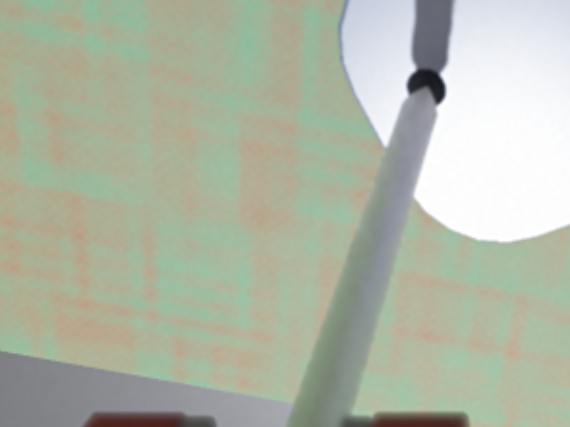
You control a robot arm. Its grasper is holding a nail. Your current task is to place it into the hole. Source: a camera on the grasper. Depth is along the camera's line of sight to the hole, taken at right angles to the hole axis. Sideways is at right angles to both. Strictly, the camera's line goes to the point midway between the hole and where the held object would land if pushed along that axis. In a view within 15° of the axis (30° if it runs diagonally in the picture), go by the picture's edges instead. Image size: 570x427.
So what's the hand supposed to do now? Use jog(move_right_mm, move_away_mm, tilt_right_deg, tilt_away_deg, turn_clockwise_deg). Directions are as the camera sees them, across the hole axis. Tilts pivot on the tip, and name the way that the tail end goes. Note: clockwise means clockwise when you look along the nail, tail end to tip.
jog(0.0, 0.0, 0, 0, 0)
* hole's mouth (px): x=426, y=88
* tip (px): x=426, y=89
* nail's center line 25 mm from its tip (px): x=390, y=201
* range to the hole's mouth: 13.2 cm
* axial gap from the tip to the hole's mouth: 0.2 mm
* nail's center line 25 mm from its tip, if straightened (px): x=390, y=201
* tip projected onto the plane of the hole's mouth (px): x=426, y=89
